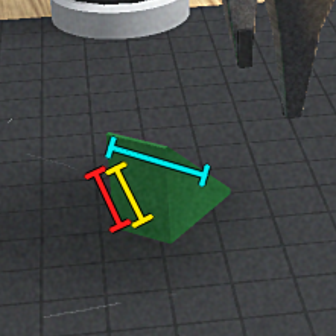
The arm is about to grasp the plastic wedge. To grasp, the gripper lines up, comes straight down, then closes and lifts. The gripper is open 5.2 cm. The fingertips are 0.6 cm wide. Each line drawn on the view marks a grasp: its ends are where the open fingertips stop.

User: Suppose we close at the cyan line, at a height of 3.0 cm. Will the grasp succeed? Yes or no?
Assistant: Yes
